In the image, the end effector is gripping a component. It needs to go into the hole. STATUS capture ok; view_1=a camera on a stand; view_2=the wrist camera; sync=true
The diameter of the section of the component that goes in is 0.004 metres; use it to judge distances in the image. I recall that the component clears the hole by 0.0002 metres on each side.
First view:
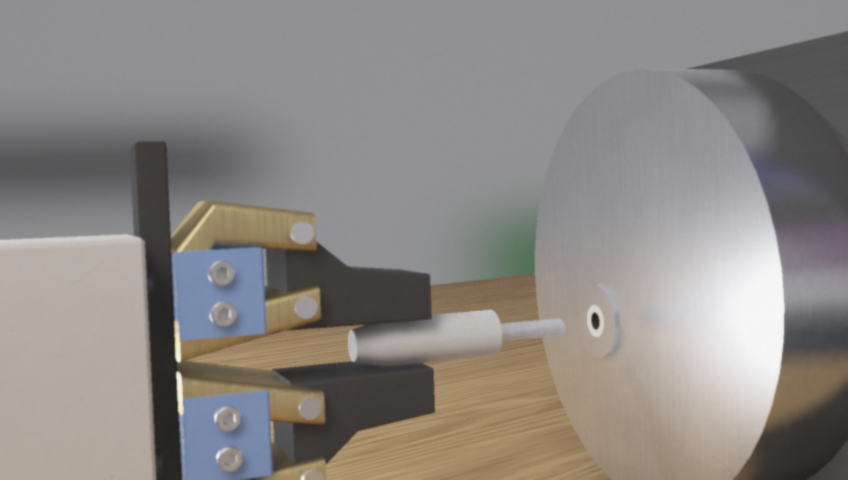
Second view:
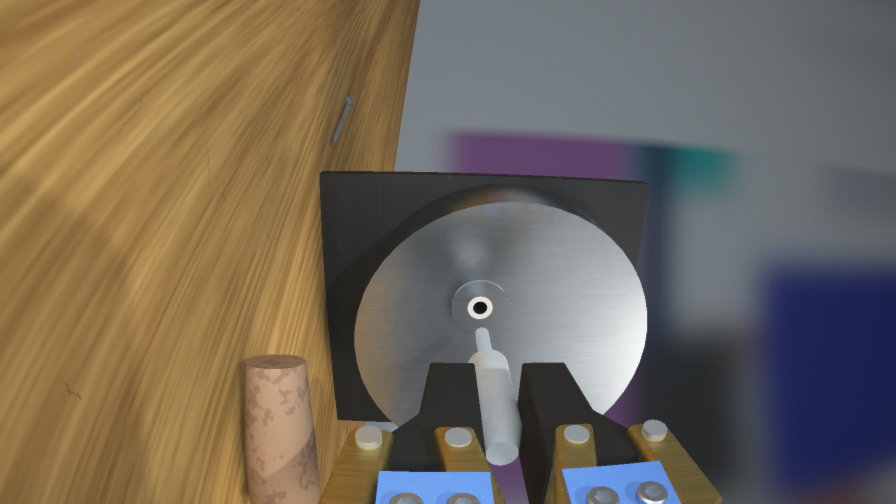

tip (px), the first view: (562, 326)
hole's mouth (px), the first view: (595, 321)
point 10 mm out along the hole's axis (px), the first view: (558, 324)
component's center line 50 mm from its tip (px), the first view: (358, 345)
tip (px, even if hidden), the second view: (481, 332)
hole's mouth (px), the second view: (480, 307)
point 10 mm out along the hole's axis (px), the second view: (483, 323)
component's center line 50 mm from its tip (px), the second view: (501, 449)
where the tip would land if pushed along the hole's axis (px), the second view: (478, 315)
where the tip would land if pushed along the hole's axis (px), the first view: (601, 323)

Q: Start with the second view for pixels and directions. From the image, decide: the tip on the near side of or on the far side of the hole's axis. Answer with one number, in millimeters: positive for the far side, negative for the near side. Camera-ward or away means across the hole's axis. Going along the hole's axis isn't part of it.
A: 2.6

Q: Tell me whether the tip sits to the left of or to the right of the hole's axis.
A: left

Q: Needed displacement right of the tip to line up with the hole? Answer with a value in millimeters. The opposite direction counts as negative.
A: 0.8
